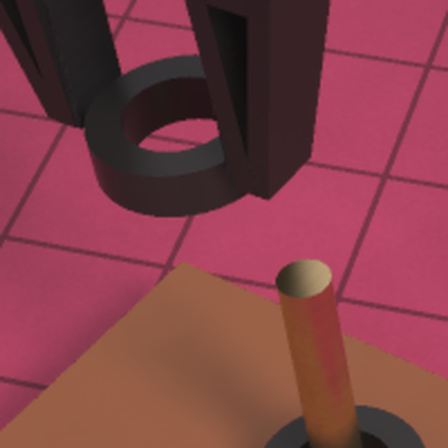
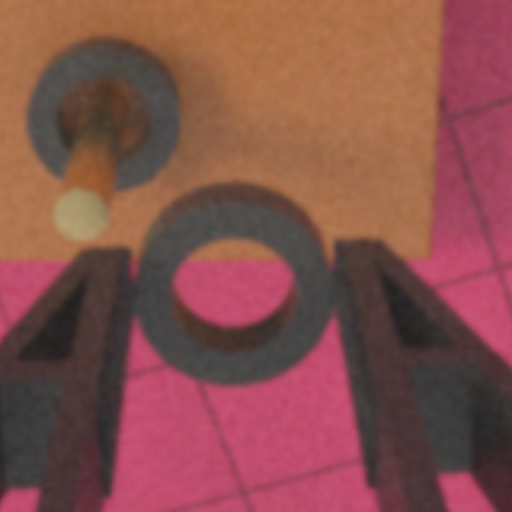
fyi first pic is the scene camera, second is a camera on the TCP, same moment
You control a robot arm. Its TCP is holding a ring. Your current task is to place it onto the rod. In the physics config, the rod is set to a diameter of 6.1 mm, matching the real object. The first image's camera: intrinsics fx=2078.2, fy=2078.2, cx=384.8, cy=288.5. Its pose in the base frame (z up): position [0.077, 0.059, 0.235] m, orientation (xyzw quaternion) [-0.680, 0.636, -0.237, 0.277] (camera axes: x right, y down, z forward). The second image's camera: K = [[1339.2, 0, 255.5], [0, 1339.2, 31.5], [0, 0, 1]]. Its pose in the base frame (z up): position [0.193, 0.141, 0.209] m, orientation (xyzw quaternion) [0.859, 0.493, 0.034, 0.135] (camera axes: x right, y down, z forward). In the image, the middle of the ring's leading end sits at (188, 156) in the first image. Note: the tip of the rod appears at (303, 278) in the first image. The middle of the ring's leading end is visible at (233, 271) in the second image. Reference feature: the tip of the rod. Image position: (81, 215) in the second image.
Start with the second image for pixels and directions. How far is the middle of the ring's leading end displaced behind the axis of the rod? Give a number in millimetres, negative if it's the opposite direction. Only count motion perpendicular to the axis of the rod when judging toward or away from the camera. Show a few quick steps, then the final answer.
The second image: leading end at (233, 271), rod at (81, 215)
The first image: leading end at (188, 156), rod at (303, 278)
Let g be the gap along the axis, d the offset away from the second image's camera, and s the offset to the right in the second image
s ≈ 17.1 mm
In the second image it looks 2.2 mm out along the axis: 0.41 g + 0.91 d - 0.13 s = 2.2
In the first image it looks 15.6 mm out along the axis: 0.74 g + 0.42 d + 0.53 s = 15.6
Solving: g = 8.2 mm, d = 1.2 mm
=> 1.2
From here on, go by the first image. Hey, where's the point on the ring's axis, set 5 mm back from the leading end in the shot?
(180, 120)
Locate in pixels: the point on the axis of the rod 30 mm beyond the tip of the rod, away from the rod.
(260, 57)
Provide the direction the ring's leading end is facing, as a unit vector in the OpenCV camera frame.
[0.11, 0.72, 0.69]
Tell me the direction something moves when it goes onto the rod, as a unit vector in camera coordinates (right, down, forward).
[0.11, 0.72, 0.69]
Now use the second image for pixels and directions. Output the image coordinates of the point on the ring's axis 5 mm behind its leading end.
(233, 292)
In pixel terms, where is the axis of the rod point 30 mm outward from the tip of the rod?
(49, 348)
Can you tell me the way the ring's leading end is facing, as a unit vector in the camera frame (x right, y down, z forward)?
[-0.03, -0.27, 0.96]
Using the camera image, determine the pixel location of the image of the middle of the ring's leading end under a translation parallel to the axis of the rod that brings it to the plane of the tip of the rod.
(232, 238)
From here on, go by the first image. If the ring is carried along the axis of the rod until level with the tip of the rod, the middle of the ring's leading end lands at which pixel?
(201, 212)
